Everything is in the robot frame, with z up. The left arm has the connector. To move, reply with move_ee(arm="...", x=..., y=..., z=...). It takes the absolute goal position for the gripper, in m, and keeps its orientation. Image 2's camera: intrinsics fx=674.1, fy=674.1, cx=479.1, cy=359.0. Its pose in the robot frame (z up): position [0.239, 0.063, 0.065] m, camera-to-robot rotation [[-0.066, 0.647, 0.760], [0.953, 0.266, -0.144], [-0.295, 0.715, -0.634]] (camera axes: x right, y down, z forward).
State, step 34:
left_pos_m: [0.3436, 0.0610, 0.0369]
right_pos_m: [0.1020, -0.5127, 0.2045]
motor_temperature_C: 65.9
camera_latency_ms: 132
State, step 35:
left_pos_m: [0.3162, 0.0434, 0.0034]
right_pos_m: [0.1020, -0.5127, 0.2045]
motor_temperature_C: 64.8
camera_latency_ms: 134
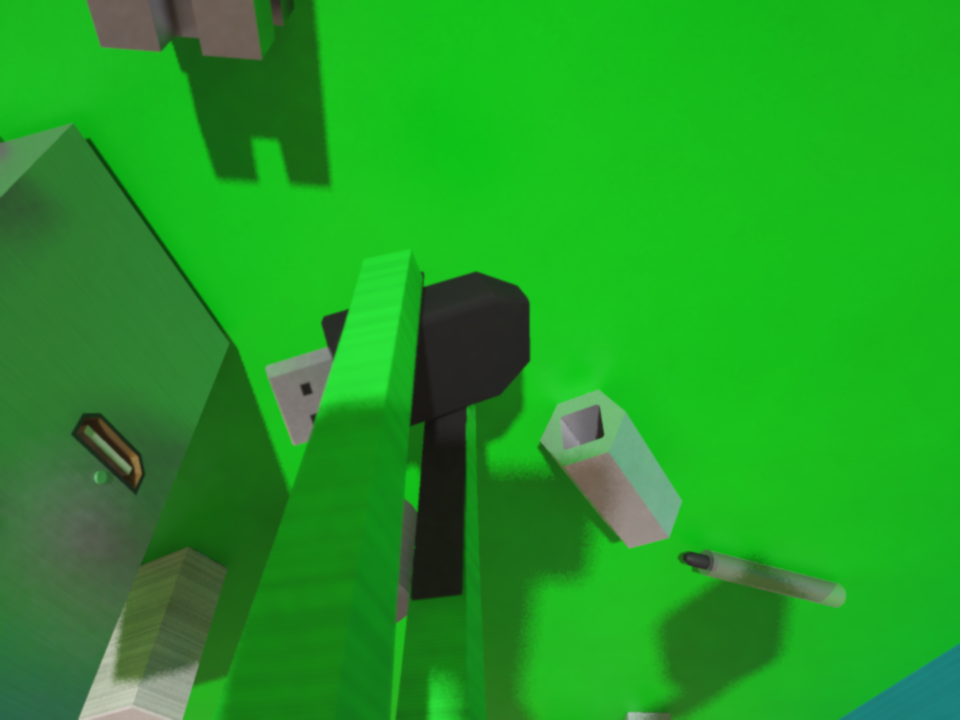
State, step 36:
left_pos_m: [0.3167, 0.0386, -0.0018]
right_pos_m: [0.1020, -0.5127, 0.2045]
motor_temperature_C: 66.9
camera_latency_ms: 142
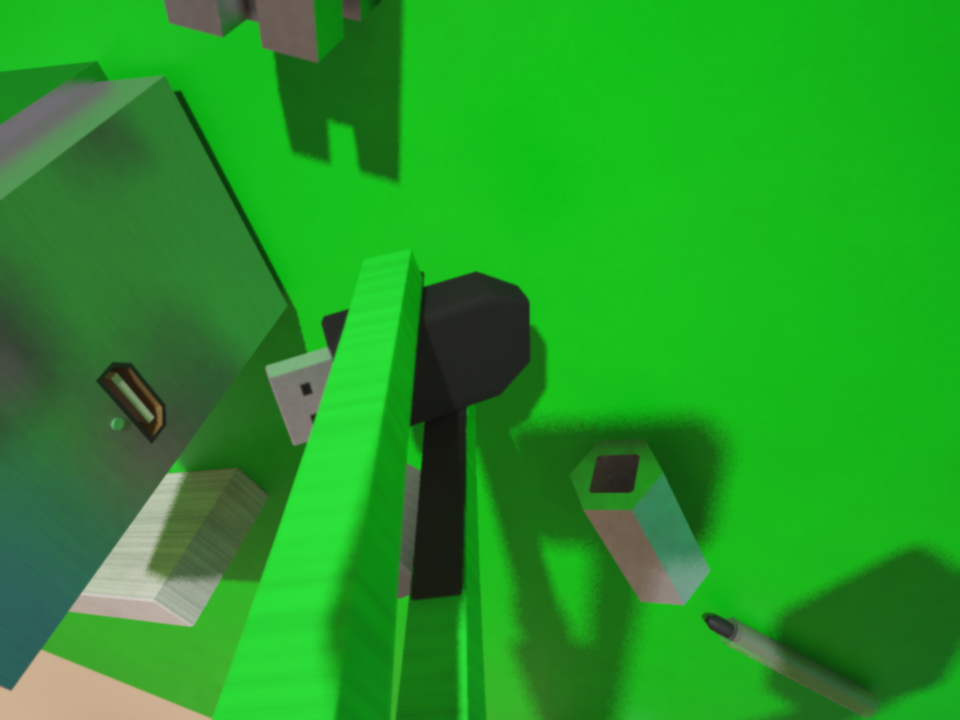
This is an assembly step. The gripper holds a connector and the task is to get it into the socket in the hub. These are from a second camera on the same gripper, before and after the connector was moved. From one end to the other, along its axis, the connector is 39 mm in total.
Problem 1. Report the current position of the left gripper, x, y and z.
[0.3167, 0.0386, -0.0018]
